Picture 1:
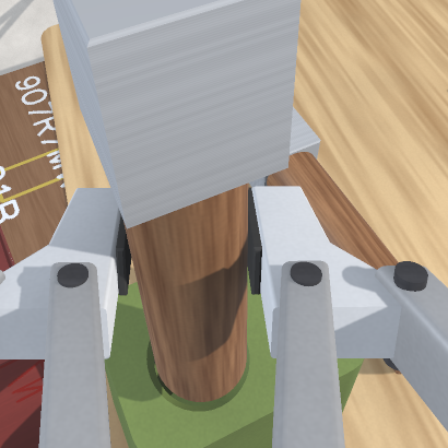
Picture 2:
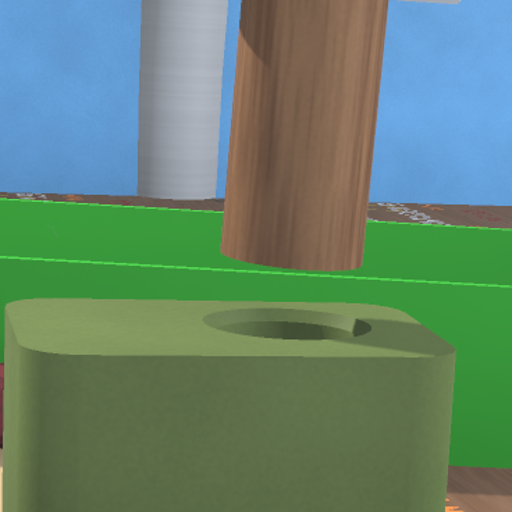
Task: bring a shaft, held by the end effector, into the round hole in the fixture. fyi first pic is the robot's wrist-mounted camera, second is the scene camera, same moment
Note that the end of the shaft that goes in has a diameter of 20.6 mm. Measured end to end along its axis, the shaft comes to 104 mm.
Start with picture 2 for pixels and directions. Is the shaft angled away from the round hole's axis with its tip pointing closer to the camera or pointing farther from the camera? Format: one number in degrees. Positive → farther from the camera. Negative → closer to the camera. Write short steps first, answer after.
If it were straight, the shaft would be seen about 82° from end-on
It's seen about 81° from end-on
Its back end leans 82 - 81 = 1° closer to the camera, so its tip points farther from the camera
Final answer: +1
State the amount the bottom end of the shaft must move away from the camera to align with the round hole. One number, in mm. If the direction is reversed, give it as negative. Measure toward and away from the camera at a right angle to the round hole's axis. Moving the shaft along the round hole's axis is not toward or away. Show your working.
Picture 2: tip at (291, 257), round hole at (287, 323)
Picture 1: tip at (200, 352), round hole at (198, 355)
Let g be the gap along the axis, d the offset away from picture 2's camera, and s the offset to the right in picture 2
s ≈ 0.1 mm
In picture 2 it looks 9.6 mm out along the axis: 0.98 g + 0.18 d = 9.6
In picture 1 it looks 0.6 mm out along the axis: 0.39 g - 0.9 d - 0.2 s = 0.6
Solving: g = 9.2 mm, d = 3.3 mm
Final answer: -3.3
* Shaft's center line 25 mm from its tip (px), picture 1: (194, 297)
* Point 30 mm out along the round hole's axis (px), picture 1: (197, 292)
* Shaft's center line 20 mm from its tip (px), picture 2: (304, 120)
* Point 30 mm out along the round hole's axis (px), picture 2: (297, 115)
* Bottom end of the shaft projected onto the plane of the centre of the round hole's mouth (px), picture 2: (288, 319)
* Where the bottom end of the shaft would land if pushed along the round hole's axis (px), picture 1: (200, 369)
